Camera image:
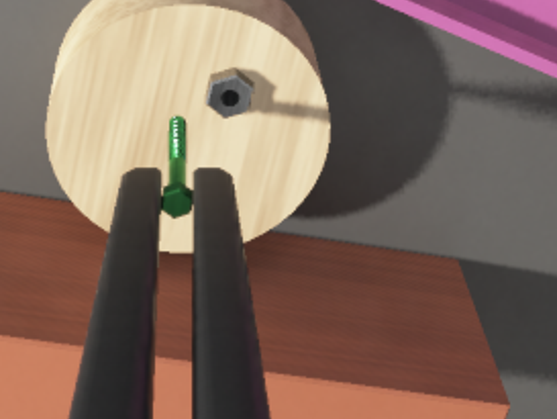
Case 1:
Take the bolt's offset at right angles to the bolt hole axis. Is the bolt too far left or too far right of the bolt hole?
left
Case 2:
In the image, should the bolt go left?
No
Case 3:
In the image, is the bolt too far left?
Yes
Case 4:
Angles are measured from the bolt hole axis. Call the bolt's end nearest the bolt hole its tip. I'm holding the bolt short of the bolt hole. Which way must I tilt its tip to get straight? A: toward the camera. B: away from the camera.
A
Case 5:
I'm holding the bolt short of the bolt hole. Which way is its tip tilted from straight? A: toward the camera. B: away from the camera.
B
